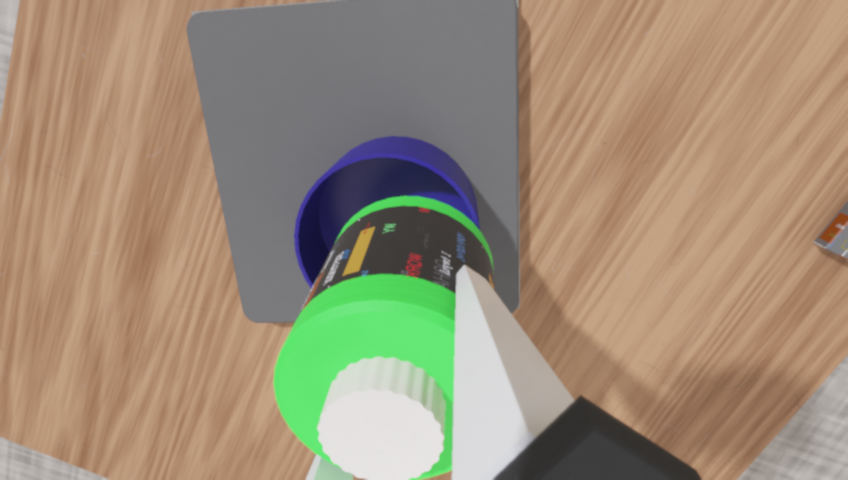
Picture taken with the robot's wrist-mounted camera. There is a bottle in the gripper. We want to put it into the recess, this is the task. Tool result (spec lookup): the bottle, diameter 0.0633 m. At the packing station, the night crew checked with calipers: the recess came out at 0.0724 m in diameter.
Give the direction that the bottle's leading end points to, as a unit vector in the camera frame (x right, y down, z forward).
[0.08, -0.44, 0.89]
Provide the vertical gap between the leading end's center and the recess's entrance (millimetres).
5.7 mm
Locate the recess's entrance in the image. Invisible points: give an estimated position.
x=387, y=246
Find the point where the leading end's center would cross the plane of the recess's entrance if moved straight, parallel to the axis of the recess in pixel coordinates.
x=413, y=263
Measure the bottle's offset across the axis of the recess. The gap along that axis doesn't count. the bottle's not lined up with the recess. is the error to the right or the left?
to the right
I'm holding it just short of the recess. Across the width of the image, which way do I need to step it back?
To the left.
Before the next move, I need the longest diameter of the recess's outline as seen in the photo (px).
180 px
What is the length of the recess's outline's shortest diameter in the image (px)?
167 px
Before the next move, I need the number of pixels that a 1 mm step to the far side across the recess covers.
2.3
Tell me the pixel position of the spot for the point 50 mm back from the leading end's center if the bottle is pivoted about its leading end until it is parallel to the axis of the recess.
x=399, y=333
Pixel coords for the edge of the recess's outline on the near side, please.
x=409, y=161
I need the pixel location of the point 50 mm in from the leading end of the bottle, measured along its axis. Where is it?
x=397, y=348
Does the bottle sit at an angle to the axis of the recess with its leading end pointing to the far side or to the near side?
Near side
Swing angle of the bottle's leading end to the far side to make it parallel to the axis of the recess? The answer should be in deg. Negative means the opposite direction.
6
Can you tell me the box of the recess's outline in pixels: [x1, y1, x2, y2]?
[298, 157, 476, 326]
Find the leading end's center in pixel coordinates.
x=412, y=269
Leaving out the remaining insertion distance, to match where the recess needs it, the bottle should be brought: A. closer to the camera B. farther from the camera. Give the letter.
A
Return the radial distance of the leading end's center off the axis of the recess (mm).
12.7 mm
